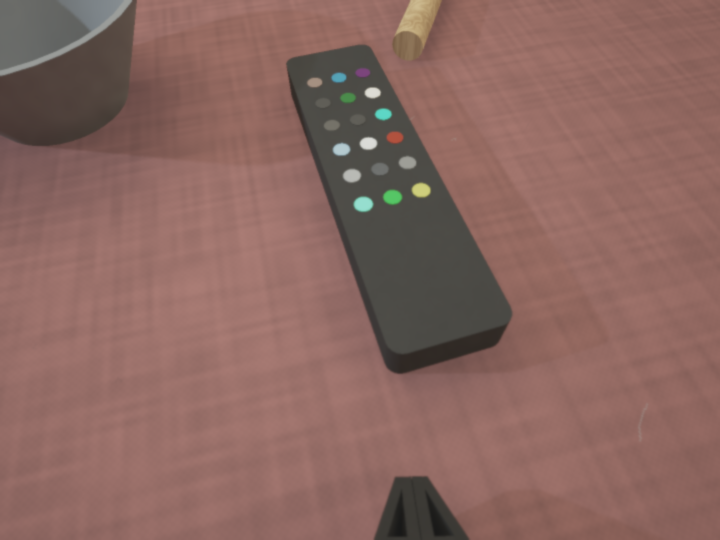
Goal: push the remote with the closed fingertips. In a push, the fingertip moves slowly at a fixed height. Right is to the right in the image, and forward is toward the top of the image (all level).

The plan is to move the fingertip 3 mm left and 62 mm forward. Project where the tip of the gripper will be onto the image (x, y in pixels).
(391, 306)

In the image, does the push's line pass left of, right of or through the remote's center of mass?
Through it

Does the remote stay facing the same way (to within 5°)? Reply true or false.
true

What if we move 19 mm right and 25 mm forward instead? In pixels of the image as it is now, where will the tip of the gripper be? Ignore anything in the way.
(466, 412)

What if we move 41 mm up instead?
(424, 473)

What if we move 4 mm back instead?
(412, 517)

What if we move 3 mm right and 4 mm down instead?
(420, 502)
